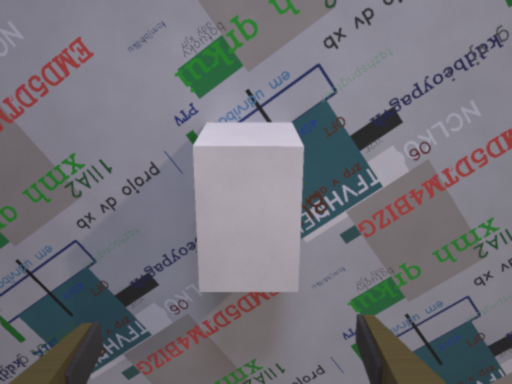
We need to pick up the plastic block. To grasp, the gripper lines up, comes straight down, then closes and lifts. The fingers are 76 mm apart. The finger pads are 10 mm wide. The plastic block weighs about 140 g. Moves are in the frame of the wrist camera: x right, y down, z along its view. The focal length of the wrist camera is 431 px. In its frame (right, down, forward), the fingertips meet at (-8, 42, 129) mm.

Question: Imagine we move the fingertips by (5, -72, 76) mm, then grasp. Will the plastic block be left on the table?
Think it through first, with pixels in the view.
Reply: Open fingertips: (170, 129) and (330, 124)
Their height above the table: 18 mm
Way in: clear.
The fingers overlap it by 36 mm from their tips.
Width at the pads: 43 mm
Once gripped, the pads press on it head-on.
Weight: about 140 g
Center of mass: (249, 201), 33 mm horizontally from the middle of where it's gripped
The pads can hold that.
Answer: No

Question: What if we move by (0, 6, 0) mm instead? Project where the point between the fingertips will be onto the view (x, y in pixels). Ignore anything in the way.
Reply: (228, 351)

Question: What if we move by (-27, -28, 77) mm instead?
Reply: (182, 220)

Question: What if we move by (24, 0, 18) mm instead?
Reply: (302, 313)

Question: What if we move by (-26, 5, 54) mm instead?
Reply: (176, 301)

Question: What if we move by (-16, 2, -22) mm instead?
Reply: (158, 364)
